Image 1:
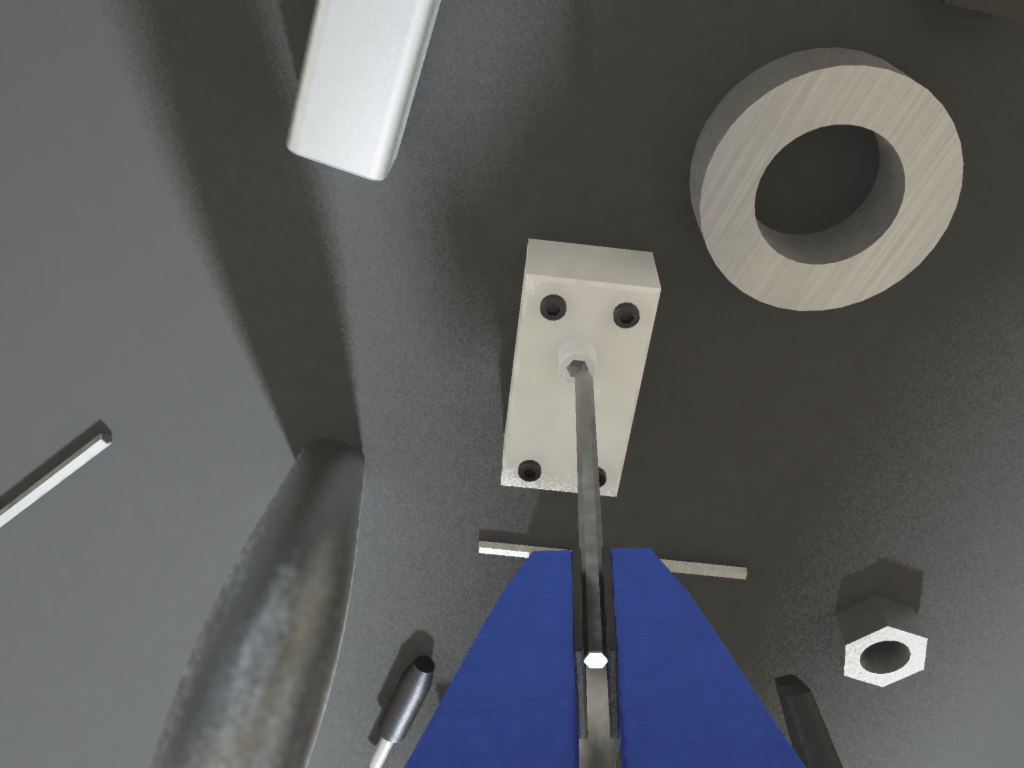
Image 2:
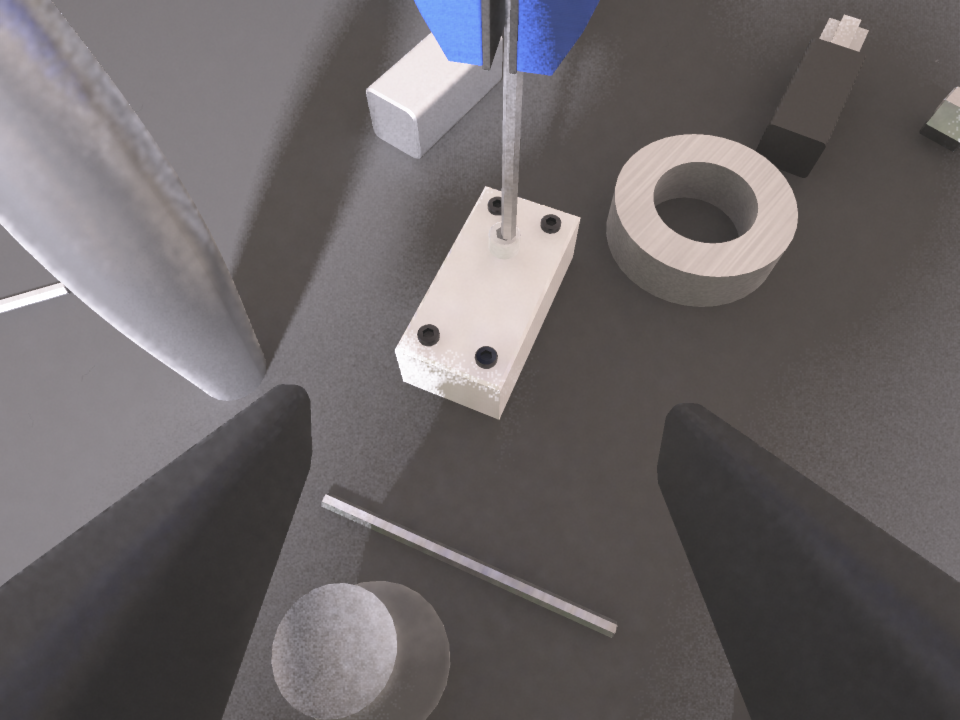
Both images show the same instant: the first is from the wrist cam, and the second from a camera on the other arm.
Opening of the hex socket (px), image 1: (577, 368)
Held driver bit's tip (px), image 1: (583, 376)
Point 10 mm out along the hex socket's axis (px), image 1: (579, 398)
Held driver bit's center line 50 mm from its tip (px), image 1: (592, 568)
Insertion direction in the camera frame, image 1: [0.03, -0.53, 0.85]
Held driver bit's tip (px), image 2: (508, 235)
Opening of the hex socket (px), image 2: (504, 233)
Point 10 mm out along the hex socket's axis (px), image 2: (505, 203)
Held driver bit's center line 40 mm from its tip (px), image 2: (512, 84)
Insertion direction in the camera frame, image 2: [0.01, 0.45, 0.90]
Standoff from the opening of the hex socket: 1.0 mm
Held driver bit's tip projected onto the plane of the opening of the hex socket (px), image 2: (508, 237)
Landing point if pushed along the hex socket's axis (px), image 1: (583, 373)

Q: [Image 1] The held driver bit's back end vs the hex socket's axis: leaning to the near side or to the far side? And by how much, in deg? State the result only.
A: Near side, 0.9 degrees

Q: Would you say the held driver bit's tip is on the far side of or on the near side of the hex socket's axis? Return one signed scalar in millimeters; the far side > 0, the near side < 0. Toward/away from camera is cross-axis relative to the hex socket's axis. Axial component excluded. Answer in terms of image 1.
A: 1.1

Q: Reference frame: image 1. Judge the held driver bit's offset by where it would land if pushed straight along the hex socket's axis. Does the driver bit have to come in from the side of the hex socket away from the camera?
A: Yes

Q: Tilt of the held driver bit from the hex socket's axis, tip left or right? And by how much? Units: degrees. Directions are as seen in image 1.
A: Right, 0.6 degrees

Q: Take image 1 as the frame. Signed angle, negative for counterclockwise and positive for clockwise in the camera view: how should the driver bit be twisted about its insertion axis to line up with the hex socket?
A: 10.4°

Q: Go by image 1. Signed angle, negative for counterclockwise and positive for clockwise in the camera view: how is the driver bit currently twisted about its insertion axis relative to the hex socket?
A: -10.4°

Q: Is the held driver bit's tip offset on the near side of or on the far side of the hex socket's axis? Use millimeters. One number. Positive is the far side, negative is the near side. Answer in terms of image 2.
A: -1.3

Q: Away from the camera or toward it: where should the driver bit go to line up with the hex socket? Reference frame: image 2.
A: Away from it

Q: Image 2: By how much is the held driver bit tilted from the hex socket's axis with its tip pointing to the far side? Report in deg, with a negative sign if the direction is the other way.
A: -1.0
